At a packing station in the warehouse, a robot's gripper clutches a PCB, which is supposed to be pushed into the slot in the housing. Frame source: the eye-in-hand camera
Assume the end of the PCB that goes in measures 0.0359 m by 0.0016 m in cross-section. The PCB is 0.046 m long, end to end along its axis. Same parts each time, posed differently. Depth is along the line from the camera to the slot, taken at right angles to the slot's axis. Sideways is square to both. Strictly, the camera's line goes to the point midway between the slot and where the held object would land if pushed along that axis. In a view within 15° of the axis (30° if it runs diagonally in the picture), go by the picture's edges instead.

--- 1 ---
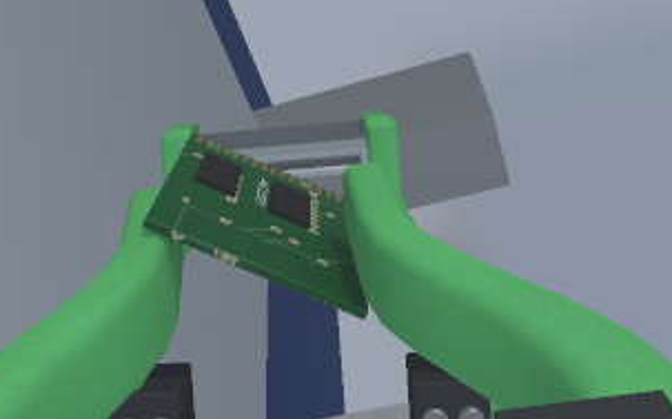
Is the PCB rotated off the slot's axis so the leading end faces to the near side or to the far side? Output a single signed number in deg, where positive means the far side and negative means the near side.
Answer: 0
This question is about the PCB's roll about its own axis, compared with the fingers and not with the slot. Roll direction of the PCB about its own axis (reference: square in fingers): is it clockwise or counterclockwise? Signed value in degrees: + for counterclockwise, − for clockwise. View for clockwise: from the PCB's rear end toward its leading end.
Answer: -29
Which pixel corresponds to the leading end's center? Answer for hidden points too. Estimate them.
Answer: (272, 170)
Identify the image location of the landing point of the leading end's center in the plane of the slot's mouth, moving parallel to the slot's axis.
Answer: (274, 153)

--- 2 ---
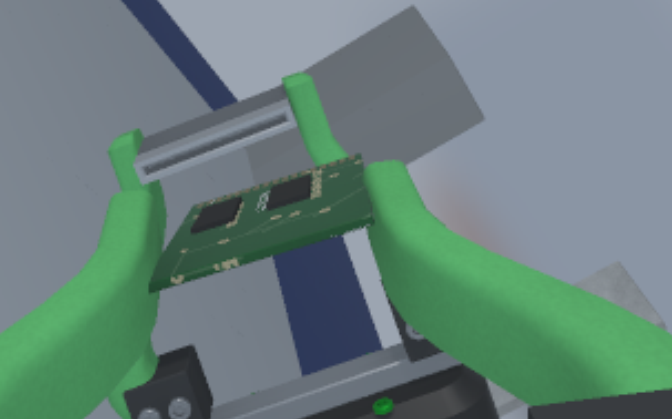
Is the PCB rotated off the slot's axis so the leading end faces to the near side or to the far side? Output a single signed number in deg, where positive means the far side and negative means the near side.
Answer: 6
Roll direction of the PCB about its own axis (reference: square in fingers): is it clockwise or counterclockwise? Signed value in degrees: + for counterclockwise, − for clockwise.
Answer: 12
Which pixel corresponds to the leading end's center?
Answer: (277, 182)
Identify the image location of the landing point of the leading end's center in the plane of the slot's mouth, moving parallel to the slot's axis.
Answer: (270, 141)

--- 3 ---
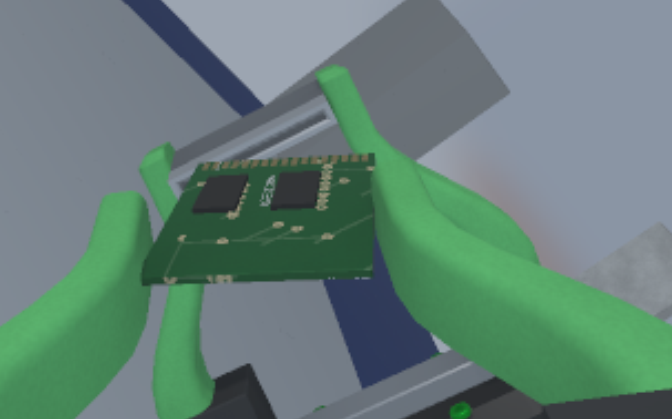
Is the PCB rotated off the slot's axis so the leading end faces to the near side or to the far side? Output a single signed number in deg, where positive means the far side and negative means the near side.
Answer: -3
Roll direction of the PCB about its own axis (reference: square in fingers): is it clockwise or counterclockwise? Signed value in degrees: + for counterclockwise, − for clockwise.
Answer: 0
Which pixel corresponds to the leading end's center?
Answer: (286, 161)
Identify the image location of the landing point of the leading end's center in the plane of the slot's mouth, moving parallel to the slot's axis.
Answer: (281, 138)

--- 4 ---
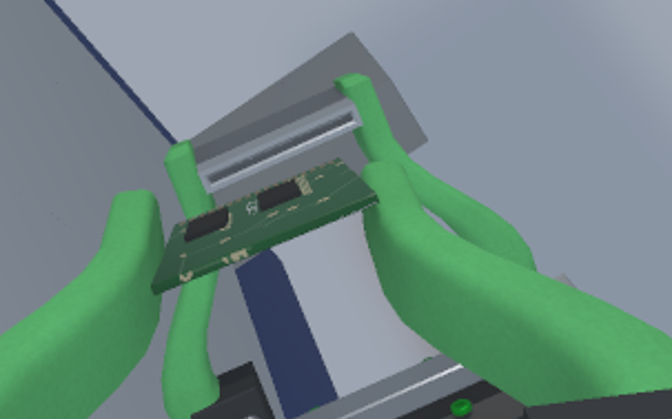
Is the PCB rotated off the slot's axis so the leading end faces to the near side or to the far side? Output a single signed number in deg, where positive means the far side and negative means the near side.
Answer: 10
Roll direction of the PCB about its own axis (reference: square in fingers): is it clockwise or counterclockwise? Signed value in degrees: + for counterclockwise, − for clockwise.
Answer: 15
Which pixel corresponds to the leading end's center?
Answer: (258, 194)
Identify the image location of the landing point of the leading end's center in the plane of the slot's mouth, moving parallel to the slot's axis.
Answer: (246, 163)

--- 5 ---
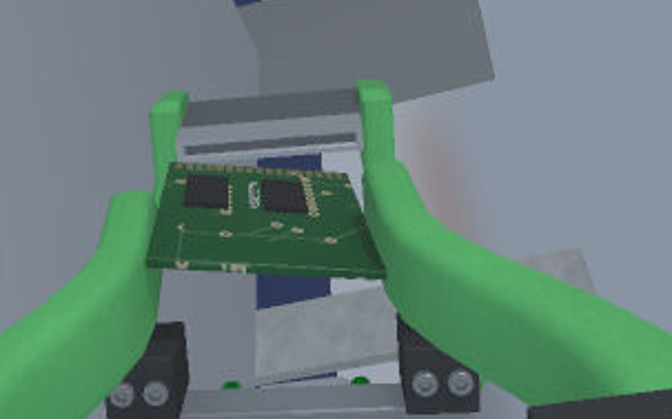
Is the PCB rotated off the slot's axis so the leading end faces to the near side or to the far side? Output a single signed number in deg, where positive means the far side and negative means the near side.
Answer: 8
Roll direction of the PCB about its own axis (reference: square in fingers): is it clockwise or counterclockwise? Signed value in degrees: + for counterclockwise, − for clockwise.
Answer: -11
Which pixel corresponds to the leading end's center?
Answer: (258, 170)
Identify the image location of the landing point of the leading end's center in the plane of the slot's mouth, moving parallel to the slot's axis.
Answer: (260, 152)

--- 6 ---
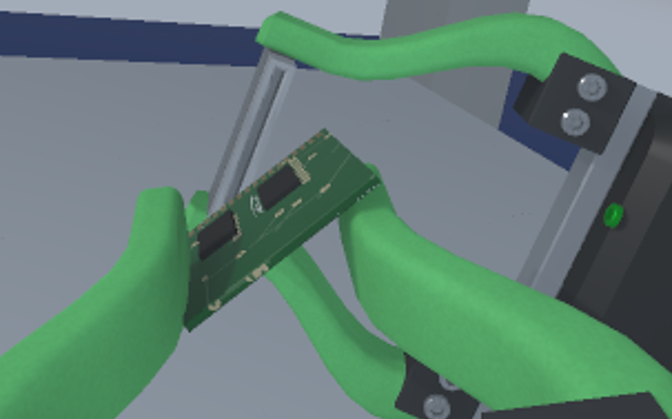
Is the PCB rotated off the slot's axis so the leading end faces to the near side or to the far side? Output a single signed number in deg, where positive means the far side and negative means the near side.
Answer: 7
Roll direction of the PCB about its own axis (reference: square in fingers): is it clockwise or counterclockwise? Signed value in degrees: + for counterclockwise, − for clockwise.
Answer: 31
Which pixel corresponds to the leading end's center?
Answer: (256, 184)
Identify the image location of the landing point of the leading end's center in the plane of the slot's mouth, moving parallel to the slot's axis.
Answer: (255, 173)
